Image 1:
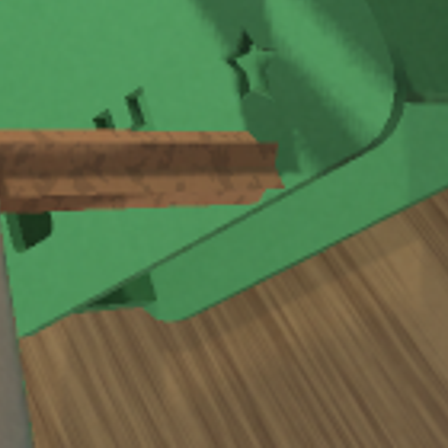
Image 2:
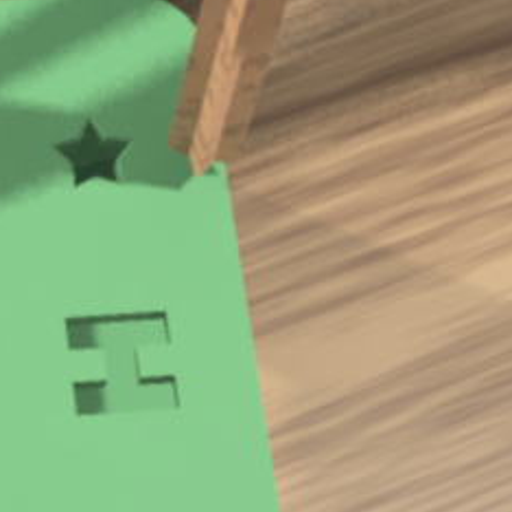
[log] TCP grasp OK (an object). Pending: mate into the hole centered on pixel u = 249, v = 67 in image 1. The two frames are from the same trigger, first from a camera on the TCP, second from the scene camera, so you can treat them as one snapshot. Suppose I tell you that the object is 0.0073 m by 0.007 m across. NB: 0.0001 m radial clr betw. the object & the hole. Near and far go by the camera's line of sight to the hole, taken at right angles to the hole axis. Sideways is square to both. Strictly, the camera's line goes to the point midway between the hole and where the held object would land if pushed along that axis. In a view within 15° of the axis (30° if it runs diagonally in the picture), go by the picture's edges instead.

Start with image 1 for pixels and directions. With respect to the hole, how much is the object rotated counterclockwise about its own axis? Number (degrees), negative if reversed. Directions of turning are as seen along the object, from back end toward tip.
17.4
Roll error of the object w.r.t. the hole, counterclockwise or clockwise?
Counterclockwise
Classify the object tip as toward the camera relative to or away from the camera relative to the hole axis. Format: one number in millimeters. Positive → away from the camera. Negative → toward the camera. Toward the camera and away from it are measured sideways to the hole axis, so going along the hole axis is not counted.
-3.0
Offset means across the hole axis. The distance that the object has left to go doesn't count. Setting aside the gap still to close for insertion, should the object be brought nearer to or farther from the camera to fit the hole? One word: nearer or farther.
farther
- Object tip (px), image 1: (261, 166)
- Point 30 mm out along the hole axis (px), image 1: (66, 58)
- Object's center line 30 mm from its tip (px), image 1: (67, 169)
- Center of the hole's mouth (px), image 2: (94, 154)
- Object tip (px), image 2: (203, 145)
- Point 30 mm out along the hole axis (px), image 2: (121, 13)
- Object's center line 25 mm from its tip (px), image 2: (236, 27)
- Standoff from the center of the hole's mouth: 3.2 mm
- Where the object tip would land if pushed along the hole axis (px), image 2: (199, 158)
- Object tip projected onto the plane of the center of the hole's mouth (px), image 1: (279, 166)
